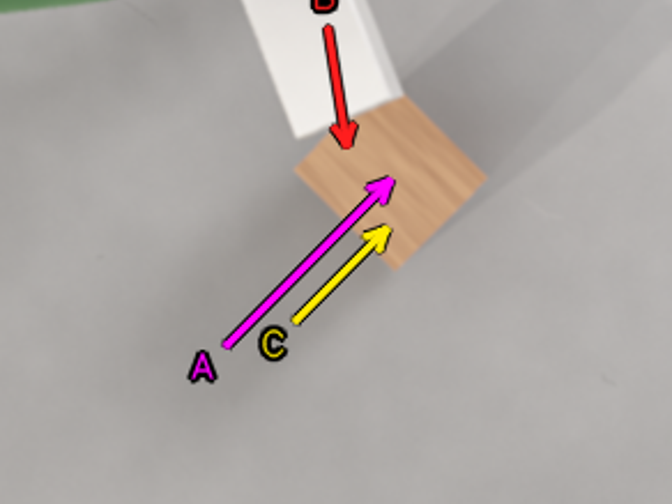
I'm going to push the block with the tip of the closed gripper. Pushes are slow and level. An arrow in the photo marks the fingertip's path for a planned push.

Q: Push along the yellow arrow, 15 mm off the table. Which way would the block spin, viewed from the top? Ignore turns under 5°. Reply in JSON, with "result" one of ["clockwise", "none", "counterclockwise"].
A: {"result": "counterclockwise"}
